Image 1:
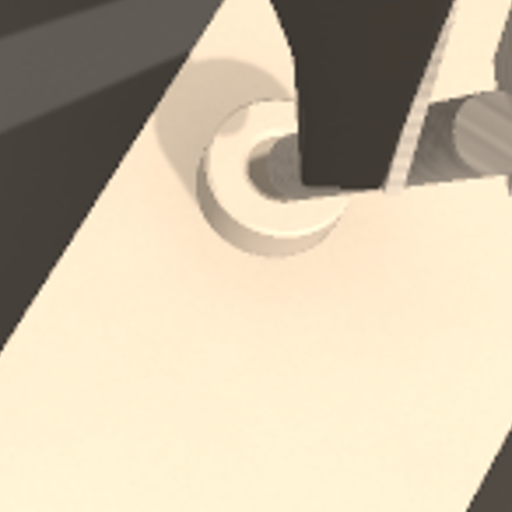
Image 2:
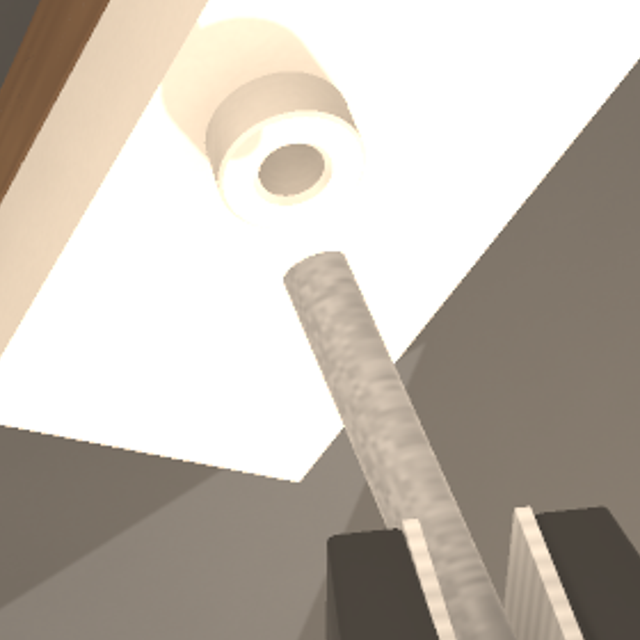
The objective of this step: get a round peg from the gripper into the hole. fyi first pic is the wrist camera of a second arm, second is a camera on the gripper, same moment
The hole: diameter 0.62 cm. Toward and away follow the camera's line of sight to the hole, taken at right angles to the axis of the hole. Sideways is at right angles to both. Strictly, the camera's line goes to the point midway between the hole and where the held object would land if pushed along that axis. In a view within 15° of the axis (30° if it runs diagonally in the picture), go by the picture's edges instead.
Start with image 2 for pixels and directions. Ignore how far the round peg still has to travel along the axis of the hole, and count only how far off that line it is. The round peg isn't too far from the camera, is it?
Yes, it is.

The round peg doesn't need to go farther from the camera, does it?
No, it doesn't.

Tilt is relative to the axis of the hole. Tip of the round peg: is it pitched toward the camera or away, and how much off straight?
Toward, 19°

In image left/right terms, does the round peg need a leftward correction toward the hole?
No

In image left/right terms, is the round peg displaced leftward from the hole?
Yes

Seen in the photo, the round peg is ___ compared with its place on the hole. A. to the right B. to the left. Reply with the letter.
B

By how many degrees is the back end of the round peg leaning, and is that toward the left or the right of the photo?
4°, toward the right.

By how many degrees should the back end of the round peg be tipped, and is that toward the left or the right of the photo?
4°, toward the left.
